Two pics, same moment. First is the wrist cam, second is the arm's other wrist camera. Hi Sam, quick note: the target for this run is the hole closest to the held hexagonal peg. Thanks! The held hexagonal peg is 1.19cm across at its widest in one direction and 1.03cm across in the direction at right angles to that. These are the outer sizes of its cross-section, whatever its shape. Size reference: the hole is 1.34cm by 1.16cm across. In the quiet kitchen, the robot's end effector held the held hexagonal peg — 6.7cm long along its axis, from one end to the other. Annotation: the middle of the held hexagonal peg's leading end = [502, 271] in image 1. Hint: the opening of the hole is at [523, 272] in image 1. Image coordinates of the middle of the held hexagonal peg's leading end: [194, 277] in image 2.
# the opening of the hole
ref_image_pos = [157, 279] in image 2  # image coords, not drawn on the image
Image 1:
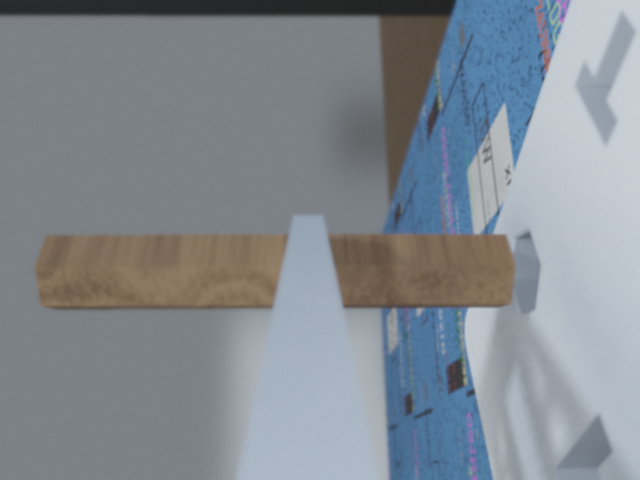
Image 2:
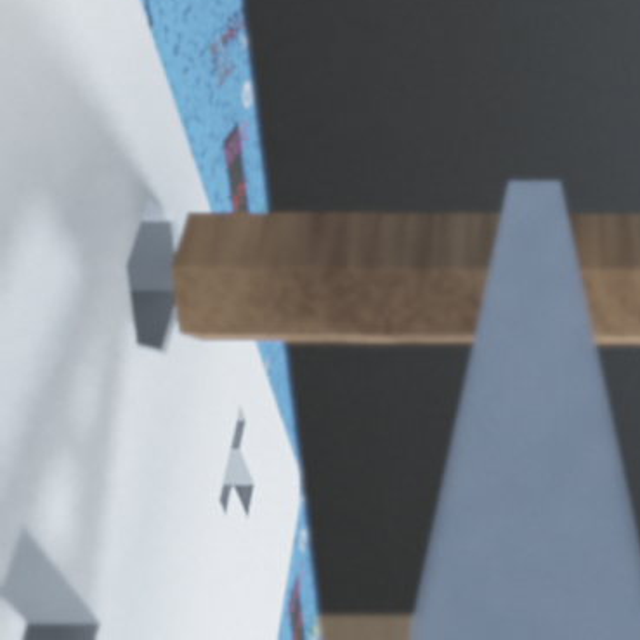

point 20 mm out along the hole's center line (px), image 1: [389, 273]
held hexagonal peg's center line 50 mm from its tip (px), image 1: [166, 272]
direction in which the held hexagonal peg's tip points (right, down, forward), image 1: [1.00, 0.00, 0.02]
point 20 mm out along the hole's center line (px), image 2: [392, 280]
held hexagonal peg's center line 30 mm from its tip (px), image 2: [545, 279]
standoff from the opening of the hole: 3.1 mm
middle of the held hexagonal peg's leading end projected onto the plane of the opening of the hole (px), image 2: [158, 277]
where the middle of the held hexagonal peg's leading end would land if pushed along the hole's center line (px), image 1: [523, 271]
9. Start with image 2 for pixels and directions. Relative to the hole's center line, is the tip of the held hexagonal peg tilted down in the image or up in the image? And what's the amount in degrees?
0°
